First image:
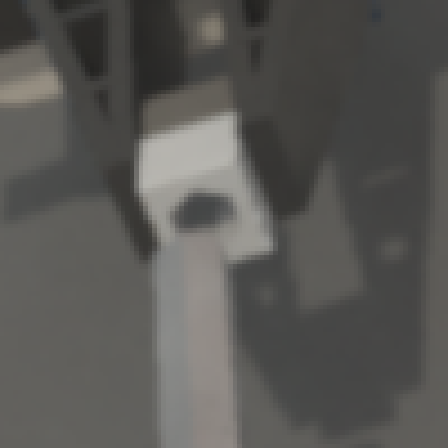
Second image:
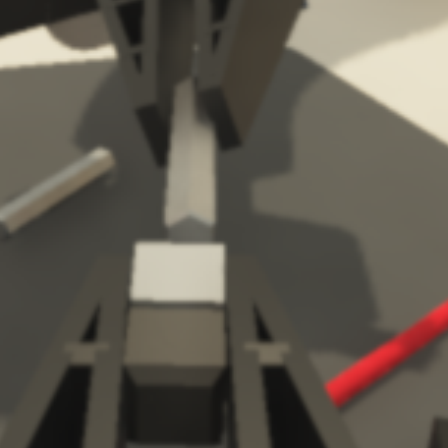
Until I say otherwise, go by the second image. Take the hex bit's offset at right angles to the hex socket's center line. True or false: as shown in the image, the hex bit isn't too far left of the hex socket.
True

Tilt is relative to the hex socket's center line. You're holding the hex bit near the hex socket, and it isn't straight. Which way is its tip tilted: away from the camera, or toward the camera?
toward

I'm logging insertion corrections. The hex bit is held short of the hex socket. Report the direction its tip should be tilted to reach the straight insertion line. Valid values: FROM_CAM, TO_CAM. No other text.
FROM_CAM

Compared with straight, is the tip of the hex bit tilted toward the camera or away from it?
The tip is tilted 9° toward the camera.

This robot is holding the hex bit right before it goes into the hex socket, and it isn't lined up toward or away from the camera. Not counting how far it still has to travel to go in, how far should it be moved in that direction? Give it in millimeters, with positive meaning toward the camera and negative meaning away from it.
-0.9 mm

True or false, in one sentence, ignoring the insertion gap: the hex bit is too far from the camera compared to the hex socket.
False, it is not too far from the camera.
